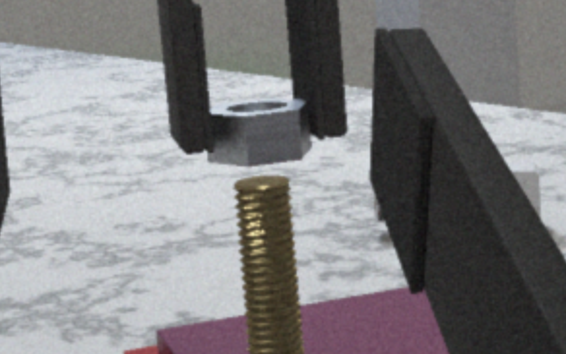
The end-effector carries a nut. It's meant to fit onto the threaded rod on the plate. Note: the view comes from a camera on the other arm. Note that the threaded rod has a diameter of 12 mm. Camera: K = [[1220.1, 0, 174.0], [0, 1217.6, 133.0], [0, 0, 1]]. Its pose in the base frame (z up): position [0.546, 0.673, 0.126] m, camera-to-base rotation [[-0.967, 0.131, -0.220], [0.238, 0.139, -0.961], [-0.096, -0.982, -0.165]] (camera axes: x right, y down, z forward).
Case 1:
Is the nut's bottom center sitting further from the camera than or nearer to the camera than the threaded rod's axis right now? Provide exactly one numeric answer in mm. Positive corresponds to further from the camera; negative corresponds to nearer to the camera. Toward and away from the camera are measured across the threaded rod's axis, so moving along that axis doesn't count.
-0.1

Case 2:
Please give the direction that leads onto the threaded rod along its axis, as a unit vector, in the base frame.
[0.00, 0.00, -1.00]

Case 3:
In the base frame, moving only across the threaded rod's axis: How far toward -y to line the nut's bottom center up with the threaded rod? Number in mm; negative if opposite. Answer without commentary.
+0.2

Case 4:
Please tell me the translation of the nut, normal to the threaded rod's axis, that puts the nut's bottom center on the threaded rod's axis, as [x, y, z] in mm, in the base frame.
[0.2, -0.2, 0.0]

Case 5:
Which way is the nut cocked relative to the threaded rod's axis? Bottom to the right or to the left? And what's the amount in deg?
0 degrees

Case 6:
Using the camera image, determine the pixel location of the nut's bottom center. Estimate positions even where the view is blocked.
[260, 156]

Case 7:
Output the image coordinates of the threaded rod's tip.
[261, 180]

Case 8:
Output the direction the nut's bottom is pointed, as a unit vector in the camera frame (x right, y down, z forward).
[0.09, 0.98, 0.16]

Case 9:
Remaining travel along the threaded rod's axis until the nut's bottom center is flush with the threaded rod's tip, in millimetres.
5.2 mm

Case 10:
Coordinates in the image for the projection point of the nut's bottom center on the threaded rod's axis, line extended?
[259, 156]

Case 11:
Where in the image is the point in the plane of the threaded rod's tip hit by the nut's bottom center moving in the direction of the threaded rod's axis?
[262, 180]
